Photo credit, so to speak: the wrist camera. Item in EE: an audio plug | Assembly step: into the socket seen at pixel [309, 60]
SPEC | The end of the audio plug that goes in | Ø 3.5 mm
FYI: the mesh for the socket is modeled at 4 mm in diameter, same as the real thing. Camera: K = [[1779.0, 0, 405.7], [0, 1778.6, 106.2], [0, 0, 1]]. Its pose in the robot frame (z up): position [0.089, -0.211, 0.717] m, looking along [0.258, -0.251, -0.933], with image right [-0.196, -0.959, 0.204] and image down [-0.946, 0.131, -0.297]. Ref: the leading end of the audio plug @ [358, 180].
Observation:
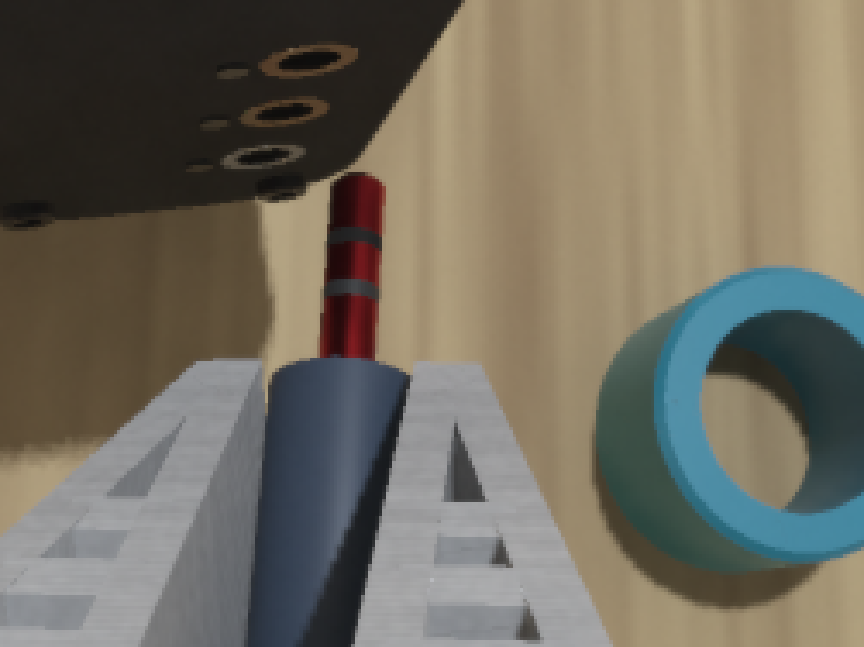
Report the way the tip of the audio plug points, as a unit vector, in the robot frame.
[0.93, -0.28, -0.22]
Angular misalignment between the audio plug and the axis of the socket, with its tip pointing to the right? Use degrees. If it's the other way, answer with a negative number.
11
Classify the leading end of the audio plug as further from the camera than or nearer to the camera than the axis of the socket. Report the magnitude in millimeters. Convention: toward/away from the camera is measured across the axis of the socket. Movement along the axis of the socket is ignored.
Further, 5.4 mm
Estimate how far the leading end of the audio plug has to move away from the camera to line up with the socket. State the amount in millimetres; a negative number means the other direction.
-5.4
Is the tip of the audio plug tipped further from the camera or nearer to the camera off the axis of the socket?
Further
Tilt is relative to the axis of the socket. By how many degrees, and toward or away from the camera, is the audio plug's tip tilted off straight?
16 degrees, away from the camera.
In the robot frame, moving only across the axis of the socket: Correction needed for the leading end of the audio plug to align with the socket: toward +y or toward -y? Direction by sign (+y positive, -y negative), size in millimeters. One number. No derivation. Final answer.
3.0
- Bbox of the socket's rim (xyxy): [277, 49, 340, 70]
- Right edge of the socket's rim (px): [340, 55]
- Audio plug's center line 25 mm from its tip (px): [332, 569]
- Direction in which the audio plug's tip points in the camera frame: [0.05, -0.86, 0.51]
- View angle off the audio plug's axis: 62°
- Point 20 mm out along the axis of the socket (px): [358, 381]
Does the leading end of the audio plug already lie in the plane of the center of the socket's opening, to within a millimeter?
No
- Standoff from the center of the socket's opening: 6.8 mm
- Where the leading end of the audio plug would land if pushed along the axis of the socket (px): [342, 80]
